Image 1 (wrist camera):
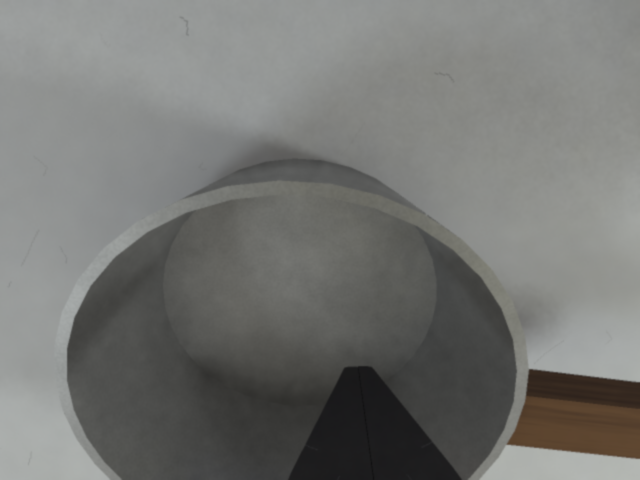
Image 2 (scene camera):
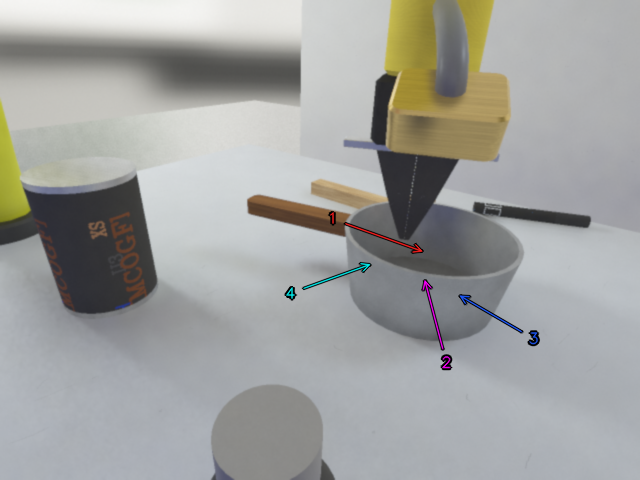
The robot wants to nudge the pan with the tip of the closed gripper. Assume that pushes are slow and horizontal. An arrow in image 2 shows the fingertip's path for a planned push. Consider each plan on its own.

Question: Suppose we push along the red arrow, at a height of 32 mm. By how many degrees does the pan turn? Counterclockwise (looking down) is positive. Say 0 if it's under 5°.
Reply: -28

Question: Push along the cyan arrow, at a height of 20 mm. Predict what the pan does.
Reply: It slides, and turns clockwise by about 15° (seen from above).

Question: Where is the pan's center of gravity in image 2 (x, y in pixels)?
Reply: [415, 269]
